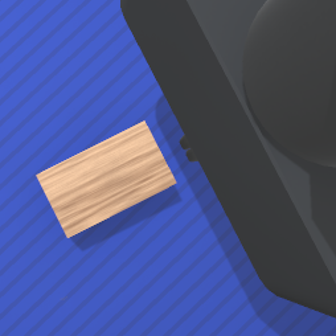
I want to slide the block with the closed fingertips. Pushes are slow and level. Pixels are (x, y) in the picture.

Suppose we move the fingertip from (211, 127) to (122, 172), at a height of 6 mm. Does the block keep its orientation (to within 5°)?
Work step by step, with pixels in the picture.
In the picture, it goes mostly left.
The center of mass is at (103, 181).
The push's line passes through the center of mass.
Pushing left, through the center of mass, slides it with almost no turn.
Answer: Yes.
